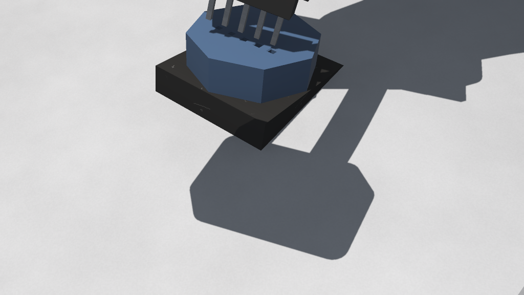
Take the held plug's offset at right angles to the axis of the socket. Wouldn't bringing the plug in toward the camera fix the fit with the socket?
No
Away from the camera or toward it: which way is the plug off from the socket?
toward
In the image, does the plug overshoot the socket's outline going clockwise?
No.
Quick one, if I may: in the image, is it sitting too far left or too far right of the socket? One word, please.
left
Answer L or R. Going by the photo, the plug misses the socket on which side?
L
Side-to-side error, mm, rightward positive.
-2 mm
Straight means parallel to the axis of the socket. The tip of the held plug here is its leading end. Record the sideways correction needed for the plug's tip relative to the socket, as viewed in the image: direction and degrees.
Right, 10°
